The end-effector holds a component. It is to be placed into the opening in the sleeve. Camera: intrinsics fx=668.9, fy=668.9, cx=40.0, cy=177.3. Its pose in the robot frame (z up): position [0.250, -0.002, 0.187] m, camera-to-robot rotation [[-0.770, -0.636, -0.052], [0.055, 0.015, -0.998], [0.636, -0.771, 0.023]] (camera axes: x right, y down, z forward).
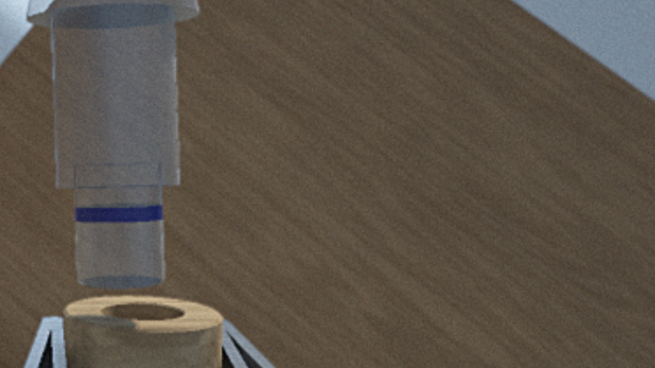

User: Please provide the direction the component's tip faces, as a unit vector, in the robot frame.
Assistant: [-0.66, 0.01, -0.75]
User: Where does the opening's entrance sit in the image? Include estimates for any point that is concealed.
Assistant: (141, 310)
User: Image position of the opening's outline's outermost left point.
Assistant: (100, 308)
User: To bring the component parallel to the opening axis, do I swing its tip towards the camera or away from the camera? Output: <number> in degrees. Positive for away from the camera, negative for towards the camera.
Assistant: 0
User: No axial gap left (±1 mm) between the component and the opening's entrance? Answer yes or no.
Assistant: no
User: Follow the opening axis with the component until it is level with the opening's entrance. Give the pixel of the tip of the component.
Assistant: (120, 320)
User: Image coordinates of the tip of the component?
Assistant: (120, 281)
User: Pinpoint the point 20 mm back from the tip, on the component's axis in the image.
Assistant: (116, 134)
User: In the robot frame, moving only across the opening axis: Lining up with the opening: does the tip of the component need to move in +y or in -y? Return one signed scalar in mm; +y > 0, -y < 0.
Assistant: -6.1
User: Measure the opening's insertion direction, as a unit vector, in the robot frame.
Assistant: [-0.63, 0.00, -0.78]
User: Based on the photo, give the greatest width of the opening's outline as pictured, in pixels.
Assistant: 84
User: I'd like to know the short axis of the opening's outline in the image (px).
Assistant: 17
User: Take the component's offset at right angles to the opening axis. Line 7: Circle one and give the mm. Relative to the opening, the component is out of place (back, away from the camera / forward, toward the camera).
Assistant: Forward, toward the camera, 6.8 mm
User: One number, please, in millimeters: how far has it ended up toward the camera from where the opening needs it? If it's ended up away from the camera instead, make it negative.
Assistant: +6.8 mm
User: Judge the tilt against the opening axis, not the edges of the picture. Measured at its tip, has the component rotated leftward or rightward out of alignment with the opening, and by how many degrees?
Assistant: Rightward, 3°
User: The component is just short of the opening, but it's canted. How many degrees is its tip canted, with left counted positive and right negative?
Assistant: -3°
